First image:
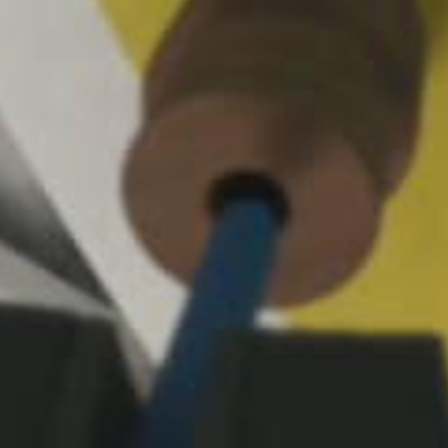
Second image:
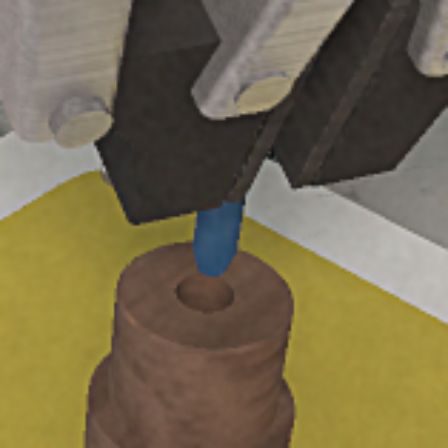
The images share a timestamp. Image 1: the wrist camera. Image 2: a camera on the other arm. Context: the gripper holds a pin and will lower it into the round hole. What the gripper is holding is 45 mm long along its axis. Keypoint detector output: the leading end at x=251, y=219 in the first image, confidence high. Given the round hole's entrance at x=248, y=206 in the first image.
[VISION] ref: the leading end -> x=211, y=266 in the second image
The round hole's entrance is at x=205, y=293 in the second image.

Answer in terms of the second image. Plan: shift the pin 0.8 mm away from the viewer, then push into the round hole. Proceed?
Not yet. That move goes the wrong way. Tilt the pin's tail end 4° away from the viewer, pivoting on its leading end. Shift the pin 0.8 mm toward the viewer. Then push it straight in.

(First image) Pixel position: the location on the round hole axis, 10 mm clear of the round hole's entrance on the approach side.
x=221, y=282

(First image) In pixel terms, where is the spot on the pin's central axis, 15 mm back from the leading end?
x=204, y=360

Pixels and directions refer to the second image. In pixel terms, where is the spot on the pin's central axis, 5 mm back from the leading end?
x=217, y=229

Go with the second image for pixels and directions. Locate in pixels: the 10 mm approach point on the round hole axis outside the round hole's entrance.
x=215, y=213

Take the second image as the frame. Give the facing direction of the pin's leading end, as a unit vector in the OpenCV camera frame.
[-0.02, 0.74, 0.67]

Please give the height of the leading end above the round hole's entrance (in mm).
2.8 mm

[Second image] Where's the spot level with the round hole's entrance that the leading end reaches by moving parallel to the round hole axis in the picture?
x=208, y=288

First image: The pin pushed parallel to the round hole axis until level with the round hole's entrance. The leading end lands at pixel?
x=257, y=199
